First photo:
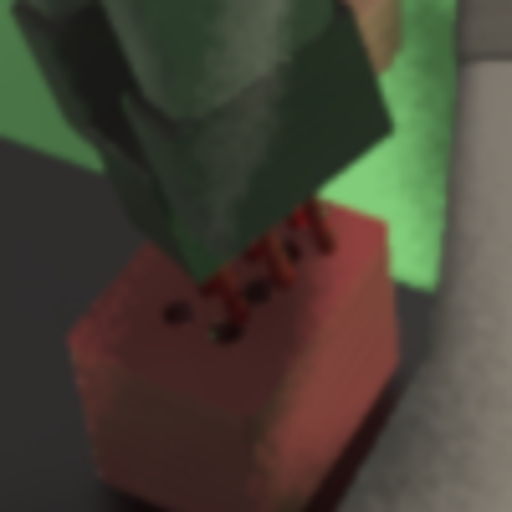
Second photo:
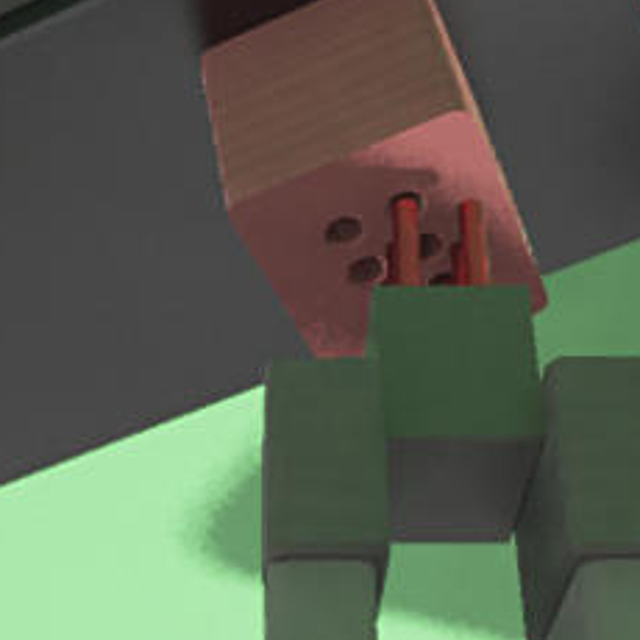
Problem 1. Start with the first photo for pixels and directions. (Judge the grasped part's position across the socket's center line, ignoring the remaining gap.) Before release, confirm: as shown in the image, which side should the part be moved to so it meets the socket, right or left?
Left

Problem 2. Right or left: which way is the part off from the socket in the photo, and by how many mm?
Right, 3.4 mm

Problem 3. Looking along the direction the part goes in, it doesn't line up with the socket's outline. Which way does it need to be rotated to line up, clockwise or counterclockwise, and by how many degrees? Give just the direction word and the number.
counterclockwise 23

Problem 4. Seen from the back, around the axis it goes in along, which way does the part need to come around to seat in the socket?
Counterclockwise

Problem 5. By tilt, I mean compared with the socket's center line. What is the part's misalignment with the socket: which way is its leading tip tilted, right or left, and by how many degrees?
Right, 12 degrees

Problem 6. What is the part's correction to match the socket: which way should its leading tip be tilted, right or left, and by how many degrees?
Left, 12 degrees

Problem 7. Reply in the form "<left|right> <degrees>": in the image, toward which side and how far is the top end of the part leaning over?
left 12
